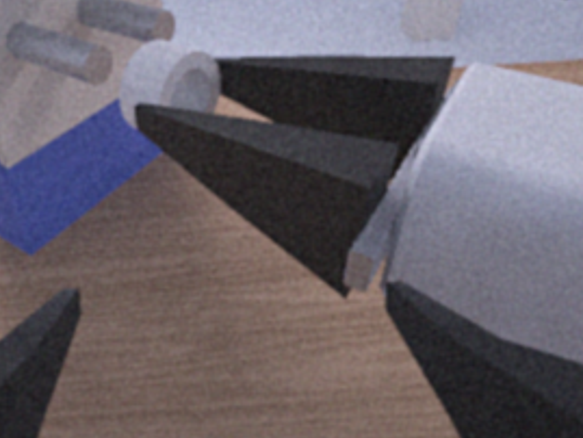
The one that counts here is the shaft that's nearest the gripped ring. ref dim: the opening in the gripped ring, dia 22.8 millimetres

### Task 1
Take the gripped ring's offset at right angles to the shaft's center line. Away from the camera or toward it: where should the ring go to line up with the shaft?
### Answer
Away from it

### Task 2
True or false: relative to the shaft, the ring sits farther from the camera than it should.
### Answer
False

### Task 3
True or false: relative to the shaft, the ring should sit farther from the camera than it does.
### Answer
True

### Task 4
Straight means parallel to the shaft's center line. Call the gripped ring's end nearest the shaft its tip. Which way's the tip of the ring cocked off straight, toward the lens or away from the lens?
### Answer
Away

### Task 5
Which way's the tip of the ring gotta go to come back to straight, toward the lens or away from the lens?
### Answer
Toward

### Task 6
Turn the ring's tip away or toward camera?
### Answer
toward
